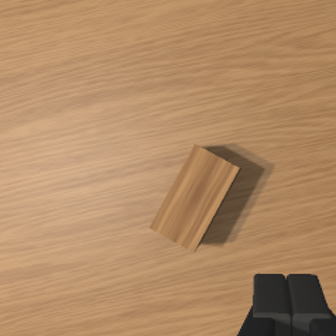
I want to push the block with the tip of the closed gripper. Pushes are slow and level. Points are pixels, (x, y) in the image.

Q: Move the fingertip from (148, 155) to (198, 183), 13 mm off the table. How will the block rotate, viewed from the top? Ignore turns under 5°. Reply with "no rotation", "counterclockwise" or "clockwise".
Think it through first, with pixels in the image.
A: In the image, it goes mostly right.
The center of mass is at (197, 196).
The push's line passes above the center of mass.
Pushing right, above the center of mass, turns it clockwise.
Answer: clockwise
